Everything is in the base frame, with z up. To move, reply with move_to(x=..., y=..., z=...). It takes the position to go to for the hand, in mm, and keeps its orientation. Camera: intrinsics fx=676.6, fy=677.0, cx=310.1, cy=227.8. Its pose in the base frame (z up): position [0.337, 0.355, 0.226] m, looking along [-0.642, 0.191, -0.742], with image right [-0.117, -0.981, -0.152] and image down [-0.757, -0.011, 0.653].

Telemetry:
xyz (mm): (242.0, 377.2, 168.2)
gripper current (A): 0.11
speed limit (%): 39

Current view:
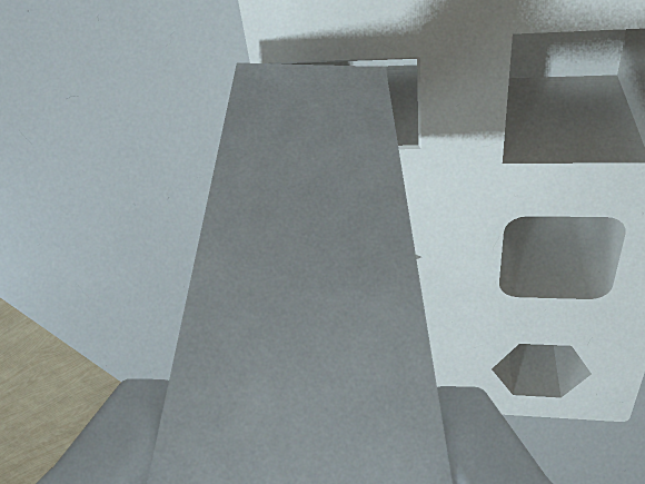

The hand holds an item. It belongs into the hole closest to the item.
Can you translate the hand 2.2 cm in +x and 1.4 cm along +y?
move_to(x=264.0, y=391.2, z=168.2)
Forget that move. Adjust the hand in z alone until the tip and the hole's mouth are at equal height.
move_to(x=242.0, y=377.2, z=159.2)
